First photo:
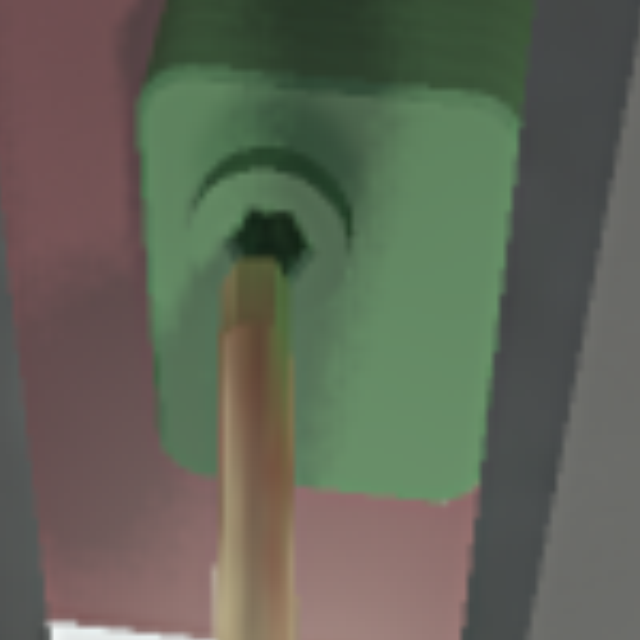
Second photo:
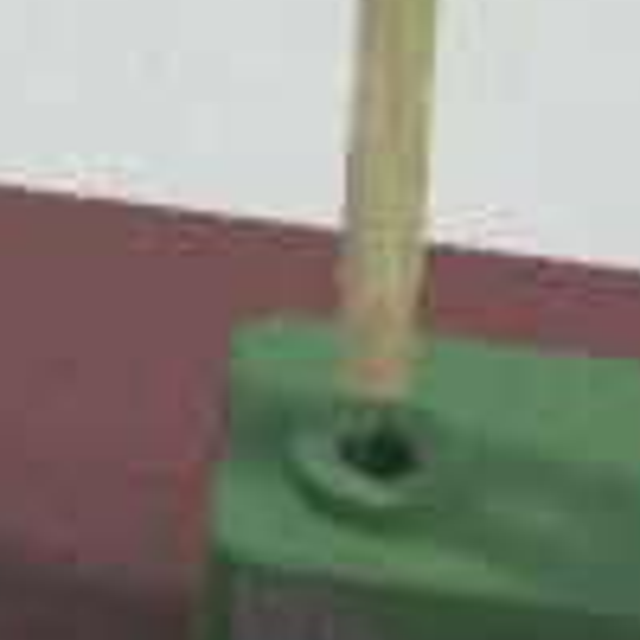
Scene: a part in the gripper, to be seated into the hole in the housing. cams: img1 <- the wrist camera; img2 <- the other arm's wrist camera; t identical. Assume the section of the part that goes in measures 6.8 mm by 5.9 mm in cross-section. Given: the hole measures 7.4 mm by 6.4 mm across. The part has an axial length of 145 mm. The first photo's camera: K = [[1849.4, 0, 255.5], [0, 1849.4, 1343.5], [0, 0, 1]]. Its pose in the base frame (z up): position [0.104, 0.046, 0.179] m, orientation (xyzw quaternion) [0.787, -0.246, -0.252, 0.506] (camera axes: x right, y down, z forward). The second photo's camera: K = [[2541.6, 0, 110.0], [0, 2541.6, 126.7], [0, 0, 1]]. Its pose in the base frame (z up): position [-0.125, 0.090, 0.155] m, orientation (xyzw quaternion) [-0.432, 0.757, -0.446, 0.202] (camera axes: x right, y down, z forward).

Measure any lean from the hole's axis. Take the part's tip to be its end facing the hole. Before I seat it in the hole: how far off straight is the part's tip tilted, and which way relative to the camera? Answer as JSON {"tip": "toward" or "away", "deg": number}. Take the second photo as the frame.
{"tip": "toward", "deg": 8}
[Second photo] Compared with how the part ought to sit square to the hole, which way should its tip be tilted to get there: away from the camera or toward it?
Away from the camera
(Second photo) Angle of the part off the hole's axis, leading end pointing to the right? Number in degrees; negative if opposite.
5
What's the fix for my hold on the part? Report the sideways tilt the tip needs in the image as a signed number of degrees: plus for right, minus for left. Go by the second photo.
-5°
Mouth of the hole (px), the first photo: (269, 247)
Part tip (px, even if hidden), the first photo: (255, 286)
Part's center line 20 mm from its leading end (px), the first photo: (255, 429)
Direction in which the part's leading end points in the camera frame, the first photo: [0.00, -0.90, 0.44]
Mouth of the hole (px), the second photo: (377, 448)
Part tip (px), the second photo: (374, 387)
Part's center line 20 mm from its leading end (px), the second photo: (386, 176)
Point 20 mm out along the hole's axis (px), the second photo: (409, 263)
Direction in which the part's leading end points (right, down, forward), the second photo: [-0.01, 0.92, 0.38]
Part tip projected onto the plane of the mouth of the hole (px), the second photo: (363, 448)
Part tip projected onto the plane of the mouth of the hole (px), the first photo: (266, 235)
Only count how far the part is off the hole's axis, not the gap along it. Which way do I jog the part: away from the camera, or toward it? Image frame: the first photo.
away
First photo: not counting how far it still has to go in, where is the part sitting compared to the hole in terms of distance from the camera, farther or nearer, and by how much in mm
nearer, 1 mm
